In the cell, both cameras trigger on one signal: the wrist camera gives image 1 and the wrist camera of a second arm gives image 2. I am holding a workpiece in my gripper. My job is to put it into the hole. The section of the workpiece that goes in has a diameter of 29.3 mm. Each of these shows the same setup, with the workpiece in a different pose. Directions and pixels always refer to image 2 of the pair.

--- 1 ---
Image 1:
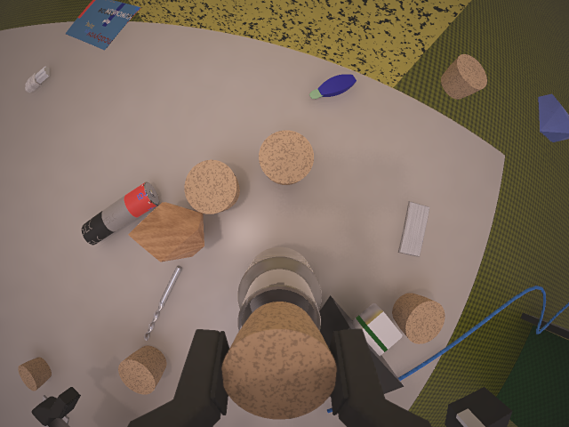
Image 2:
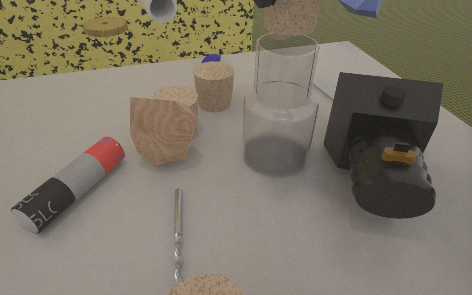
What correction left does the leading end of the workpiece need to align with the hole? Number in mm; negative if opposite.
0.0
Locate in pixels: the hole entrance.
(287, 43)

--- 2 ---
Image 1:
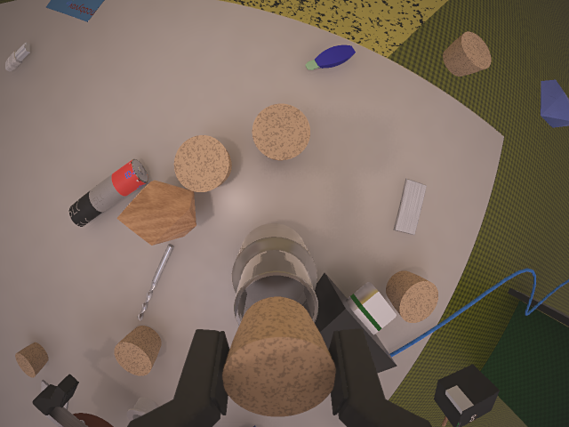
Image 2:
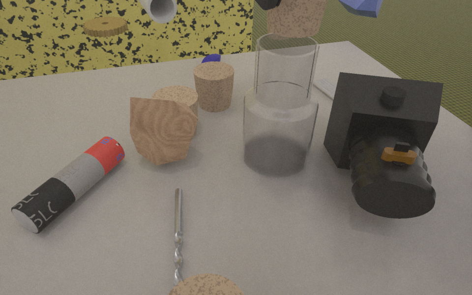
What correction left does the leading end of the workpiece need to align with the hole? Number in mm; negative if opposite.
1.8
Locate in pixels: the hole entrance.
(287, 43)
